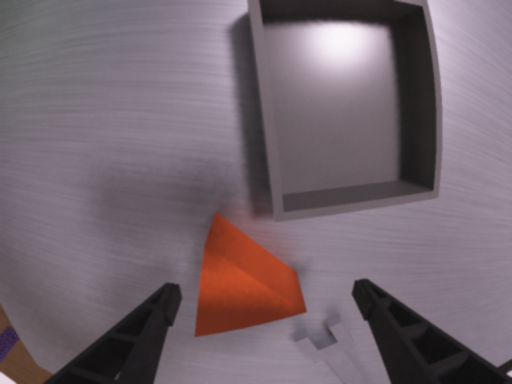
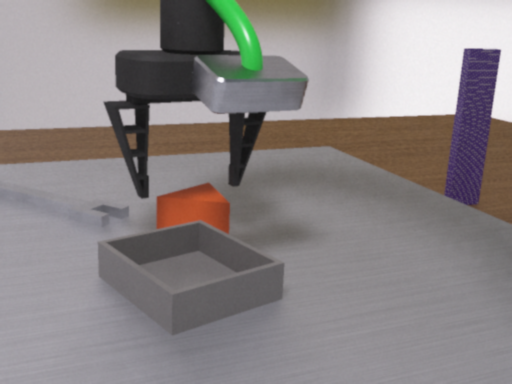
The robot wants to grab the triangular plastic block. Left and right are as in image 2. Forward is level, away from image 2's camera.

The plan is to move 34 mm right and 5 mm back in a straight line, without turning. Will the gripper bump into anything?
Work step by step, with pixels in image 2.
Path of the gripper's tip: (190, 190) to (234, 194)
Height above the table: 41 mm to 41 mm
Nothing is in the way.
Answer: No
